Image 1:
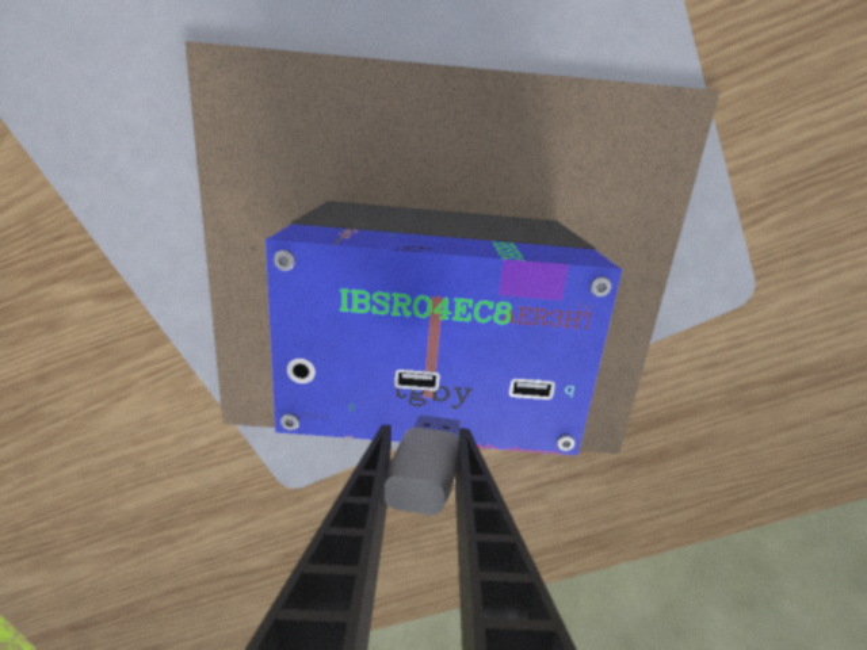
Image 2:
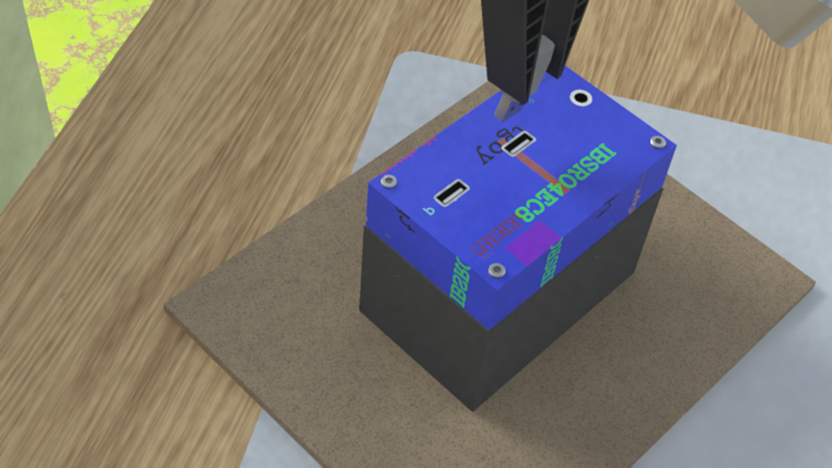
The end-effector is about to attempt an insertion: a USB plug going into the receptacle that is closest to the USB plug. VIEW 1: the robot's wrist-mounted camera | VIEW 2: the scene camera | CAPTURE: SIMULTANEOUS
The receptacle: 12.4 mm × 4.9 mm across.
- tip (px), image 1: [439, 424]
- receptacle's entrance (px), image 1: [417, 380]
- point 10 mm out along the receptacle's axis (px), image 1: [415, 396]
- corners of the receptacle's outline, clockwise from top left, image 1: [398, 372], [436, 375], [435, 388], [397, 385]
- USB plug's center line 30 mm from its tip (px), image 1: [417, 485]
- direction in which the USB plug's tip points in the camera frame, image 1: [0.17, -0.25, 0.95]
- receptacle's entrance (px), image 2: [518, 143]
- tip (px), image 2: [507, 113]
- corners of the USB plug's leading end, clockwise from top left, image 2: [493, 115], [512, 103], [521, 110], [502, 123]
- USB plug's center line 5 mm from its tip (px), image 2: [511, 103]
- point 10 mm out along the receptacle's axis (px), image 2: [522, 126]
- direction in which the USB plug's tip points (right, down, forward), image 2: [-0.26, 0.63, 0.73]
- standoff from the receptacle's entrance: 20.1 mm
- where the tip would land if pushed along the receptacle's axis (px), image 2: [500, 149]
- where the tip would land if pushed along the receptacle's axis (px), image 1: [439, 388]
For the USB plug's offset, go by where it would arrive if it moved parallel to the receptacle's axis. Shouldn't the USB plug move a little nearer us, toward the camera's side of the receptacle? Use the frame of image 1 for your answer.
Yes
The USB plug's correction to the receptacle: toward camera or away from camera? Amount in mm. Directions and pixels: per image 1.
Toward camera, 2.9 mm.
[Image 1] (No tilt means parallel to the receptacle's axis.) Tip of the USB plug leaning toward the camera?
No
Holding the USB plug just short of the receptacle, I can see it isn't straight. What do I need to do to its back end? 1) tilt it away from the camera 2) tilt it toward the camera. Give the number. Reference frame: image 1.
1
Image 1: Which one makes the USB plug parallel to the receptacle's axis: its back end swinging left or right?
right
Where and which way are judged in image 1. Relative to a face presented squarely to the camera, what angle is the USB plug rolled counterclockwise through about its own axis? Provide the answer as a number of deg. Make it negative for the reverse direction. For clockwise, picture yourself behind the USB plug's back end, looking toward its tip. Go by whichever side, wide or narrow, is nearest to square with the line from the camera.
14.3
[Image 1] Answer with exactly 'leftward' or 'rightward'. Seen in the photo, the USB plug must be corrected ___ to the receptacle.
leftward
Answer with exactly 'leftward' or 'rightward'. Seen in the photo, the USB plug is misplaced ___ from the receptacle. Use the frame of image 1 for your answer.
rightward
